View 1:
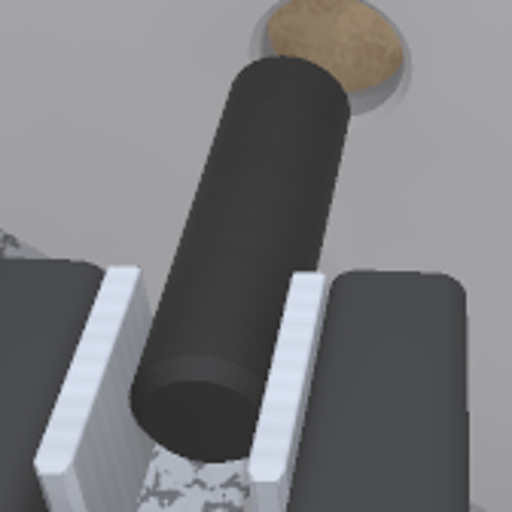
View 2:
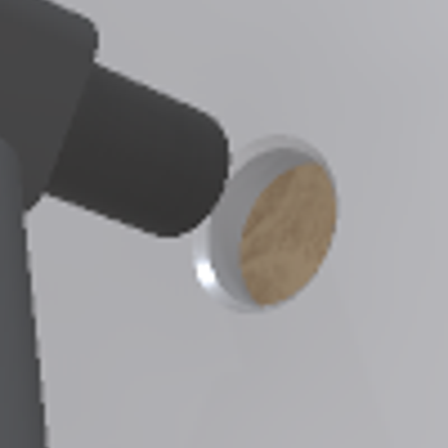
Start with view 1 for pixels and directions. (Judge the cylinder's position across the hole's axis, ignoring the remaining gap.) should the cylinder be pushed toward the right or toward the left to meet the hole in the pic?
toward the right
